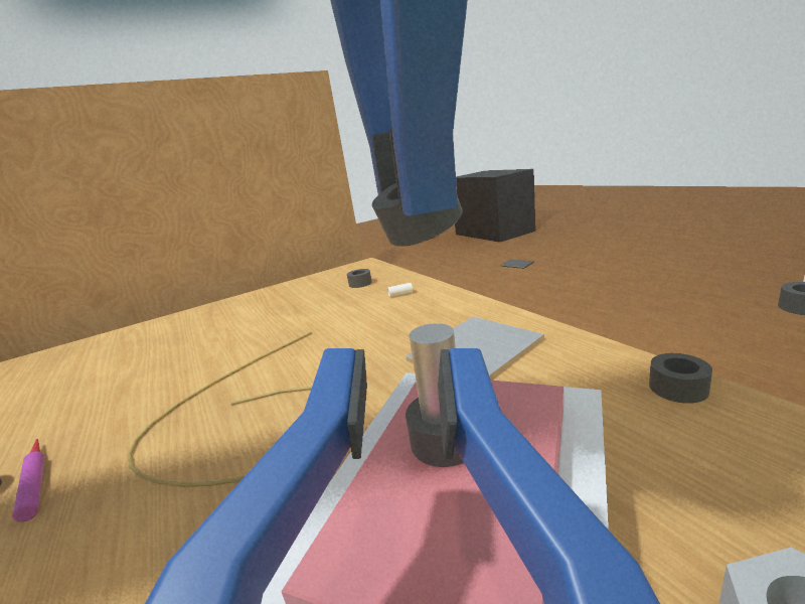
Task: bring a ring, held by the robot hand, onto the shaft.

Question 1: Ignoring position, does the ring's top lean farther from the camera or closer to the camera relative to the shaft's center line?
Closer

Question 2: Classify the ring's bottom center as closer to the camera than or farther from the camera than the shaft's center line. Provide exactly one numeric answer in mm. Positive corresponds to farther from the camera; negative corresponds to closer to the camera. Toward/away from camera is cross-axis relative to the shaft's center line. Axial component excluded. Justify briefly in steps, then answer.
Bottom at (425, 225), shaft at (431, 333)
Gap along the axis ≈ 36.9 mm
Pushed straight on, it lands at (436, 316)
Its miss has a component of 15.7 px farther from the camera
Scale that way ≈ 1.08 px/mm
Offset = 15.7 / 1.08 = 14.5 mm
So: 14.5

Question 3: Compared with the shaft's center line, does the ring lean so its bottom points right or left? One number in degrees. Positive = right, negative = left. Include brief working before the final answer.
Bottom at (425, 225)
10 mm back along its center line: (414, 200)
If it were straight, that would be at (421, 197)
The difference has a component of 7.4 px left
At about 2.8 px/mm, that's 7.4 / 2.8 = 2.6 mm
Its top leans asin(2.6 / 10) = 15° that way, so its bottom points right
So: 15
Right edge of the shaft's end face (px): (453, 330)
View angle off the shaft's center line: 64°
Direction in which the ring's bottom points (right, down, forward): [0.40, 0.78, 0.48]
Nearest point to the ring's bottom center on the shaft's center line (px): (418, 234)
